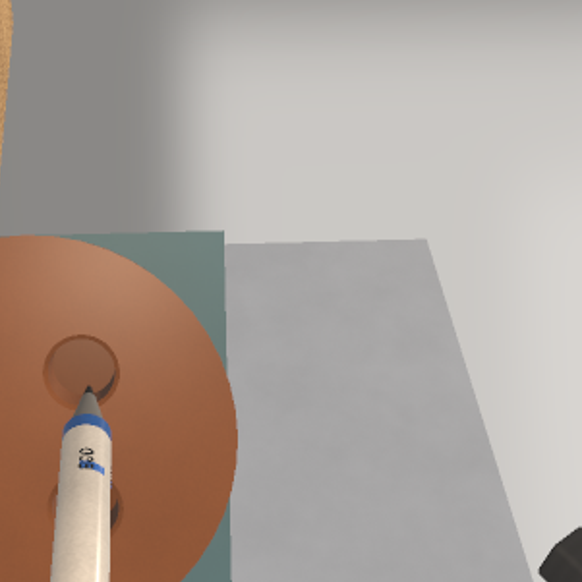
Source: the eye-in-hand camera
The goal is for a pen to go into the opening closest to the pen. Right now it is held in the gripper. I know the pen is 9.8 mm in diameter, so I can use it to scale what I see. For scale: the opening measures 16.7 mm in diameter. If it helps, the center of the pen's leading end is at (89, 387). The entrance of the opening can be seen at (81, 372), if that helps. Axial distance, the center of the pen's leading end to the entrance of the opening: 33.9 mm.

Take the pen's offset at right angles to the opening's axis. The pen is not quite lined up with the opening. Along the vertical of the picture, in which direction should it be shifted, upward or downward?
Downward
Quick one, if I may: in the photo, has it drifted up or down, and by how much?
Up, 1 mm
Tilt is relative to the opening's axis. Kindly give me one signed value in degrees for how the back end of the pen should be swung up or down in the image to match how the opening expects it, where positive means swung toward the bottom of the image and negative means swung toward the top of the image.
-24°
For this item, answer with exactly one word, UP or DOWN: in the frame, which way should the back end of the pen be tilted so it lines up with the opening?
UP
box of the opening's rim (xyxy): [47, 339, 114, 406]
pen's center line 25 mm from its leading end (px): (86, 453)
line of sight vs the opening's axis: 7°
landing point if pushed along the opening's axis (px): (93, 369)
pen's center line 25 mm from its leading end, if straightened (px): (85, 403)
